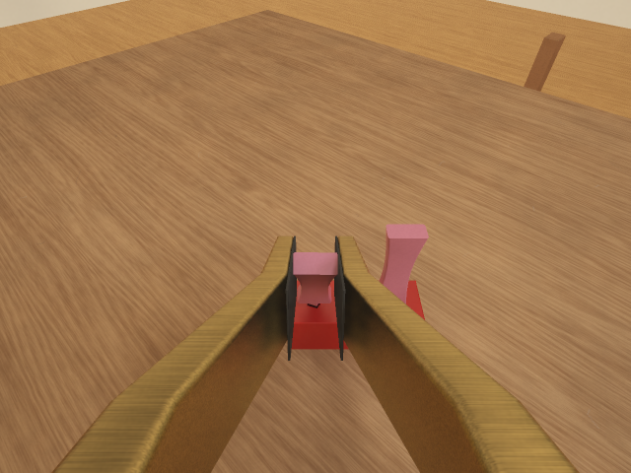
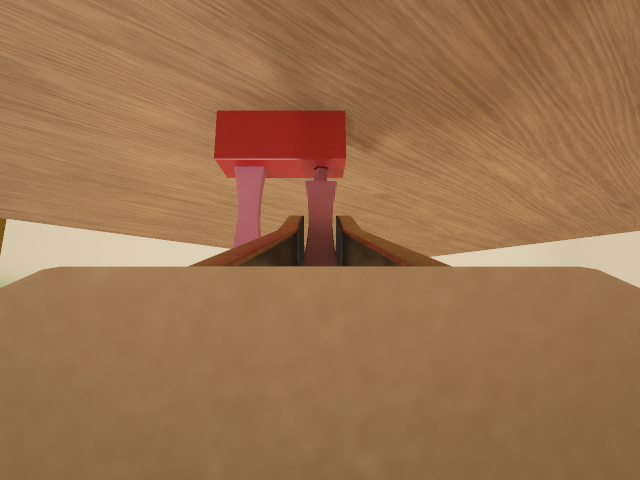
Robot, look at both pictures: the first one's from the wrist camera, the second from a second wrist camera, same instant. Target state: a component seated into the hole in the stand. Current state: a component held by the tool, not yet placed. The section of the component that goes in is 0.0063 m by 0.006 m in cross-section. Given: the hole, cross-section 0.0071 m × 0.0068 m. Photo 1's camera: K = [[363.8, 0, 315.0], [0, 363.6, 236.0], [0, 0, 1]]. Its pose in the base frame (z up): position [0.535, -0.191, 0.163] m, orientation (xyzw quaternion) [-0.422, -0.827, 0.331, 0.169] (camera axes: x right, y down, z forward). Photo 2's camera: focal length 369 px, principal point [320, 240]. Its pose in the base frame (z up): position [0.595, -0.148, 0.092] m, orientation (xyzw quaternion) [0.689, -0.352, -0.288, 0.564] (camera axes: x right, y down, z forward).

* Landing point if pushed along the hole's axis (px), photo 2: [321, 169]
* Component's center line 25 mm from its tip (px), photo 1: [314, 285]
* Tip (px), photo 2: [321, 171]
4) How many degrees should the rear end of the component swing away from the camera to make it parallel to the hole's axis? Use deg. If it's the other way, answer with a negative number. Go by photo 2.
22.1
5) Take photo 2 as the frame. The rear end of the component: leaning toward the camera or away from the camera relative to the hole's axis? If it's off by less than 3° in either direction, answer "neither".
Toward
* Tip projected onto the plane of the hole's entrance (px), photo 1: [314, 300]
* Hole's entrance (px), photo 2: [321, 169]
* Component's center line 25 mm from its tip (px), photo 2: [320, 213]
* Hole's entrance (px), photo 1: [314, 300]
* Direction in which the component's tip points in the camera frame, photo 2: [0.01, -0.83, 0.55]
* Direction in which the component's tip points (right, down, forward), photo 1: [-0.01, 0.37, 0.93]
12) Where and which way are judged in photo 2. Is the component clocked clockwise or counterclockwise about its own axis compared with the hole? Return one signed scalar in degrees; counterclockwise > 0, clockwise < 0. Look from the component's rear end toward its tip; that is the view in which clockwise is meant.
0.0
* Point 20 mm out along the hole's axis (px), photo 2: [321, 209]
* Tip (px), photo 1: [314, 299]
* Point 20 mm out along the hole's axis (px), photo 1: [314, 273]
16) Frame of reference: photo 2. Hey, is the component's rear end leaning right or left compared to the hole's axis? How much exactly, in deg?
0.5° left
